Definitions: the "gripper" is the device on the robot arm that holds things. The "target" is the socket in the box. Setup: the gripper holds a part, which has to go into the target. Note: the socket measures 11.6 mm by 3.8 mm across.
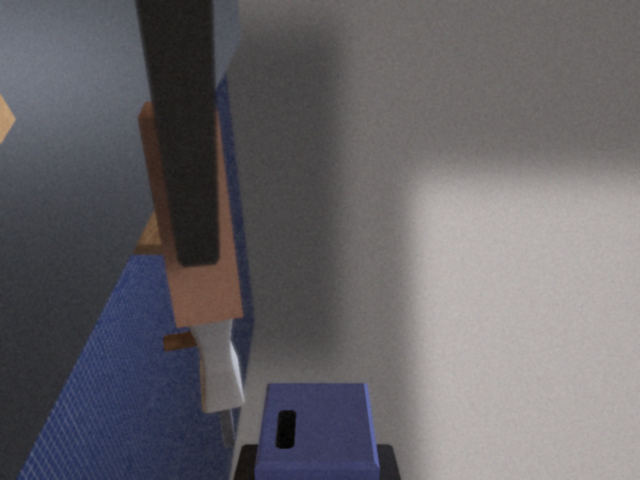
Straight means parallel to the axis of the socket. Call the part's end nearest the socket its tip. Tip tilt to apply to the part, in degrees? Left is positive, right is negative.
+3°
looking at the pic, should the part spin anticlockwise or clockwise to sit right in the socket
clockwise
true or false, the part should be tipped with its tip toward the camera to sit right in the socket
true
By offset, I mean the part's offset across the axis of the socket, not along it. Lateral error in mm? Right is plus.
-12.8 mm
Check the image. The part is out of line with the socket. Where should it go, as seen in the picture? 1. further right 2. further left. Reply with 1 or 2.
1
